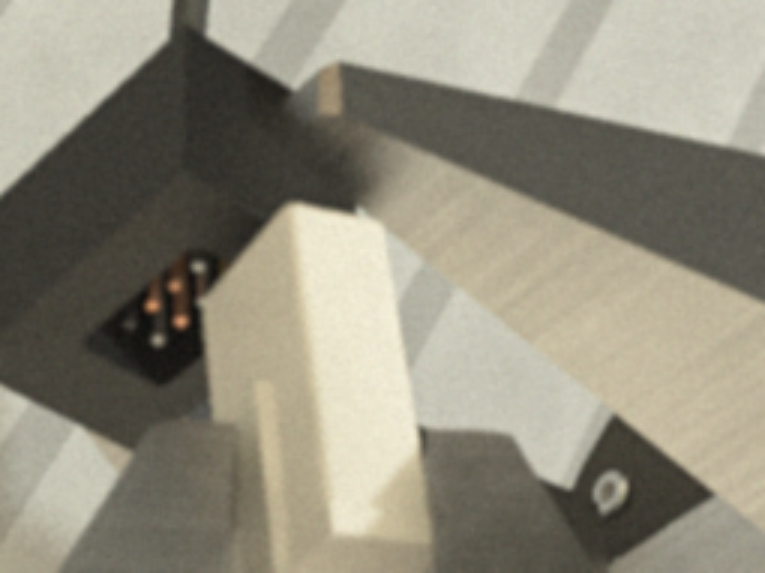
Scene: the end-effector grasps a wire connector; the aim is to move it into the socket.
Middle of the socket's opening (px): (177, 318)
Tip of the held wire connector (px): (290, 262)
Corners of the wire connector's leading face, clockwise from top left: (287, 200), (385, 220), (293, 320), (198, 302)
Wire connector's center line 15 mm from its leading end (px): (314, 446)
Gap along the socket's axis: 3 mm
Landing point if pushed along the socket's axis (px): (289, 231)
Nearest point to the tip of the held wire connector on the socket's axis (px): (177, 349)
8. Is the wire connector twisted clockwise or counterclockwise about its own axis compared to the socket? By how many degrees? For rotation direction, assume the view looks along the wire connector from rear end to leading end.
13° counterclockwise
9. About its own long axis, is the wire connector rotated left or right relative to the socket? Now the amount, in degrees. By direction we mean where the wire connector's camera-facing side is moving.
13° left
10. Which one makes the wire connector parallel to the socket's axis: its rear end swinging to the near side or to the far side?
Near side
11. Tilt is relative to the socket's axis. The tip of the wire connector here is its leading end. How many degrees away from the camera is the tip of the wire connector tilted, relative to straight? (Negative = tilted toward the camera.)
-10°
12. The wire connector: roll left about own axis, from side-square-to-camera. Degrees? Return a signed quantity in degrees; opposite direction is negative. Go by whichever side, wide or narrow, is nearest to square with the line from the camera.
-32
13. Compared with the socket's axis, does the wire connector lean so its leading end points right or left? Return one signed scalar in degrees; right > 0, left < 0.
-5
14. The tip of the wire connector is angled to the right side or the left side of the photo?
It is angled to the left side.
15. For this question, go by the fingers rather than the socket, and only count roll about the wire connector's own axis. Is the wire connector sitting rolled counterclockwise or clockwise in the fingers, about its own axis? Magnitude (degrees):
28° clockwise
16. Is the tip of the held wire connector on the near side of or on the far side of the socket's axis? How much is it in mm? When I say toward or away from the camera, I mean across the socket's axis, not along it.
10 mm to the near side
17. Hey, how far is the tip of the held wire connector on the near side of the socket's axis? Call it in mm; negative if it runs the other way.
10
